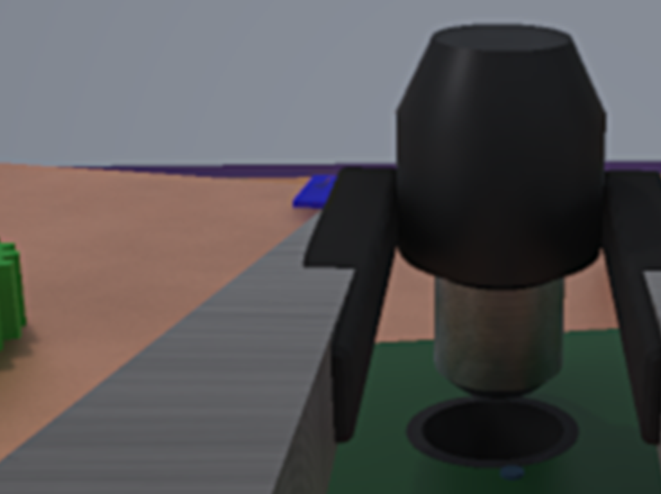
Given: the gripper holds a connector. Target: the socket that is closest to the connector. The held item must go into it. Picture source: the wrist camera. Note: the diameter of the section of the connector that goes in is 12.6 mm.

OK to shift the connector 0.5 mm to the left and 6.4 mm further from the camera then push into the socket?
No. That move goes the wrong way. Tilt the connector's rear end 5° further from the camera, pivoting on its tip. Move the connector 0.5 mm to the left and 6.4 mm nearer to the camera. Then guide it straight in.

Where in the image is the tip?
(498, 378)

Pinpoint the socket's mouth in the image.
(492, 429)

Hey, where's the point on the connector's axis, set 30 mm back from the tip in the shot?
(501, 81)

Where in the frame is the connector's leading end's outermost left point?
(454, 377)

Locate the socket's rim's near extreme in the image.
(492, 461)

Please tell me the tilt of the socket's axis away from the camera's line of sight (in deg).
65°

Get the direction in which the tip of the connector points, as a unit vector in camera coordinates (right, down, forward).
[-0.02, 0.94, 0.35]

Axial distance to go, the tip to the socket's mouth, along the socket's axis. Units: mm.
2.5 mm

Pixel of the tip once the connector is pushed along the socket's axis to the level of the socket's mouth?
(498, 401)

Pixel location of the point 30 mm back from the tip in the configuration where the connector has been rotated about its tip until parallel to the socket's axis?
(501, 75)
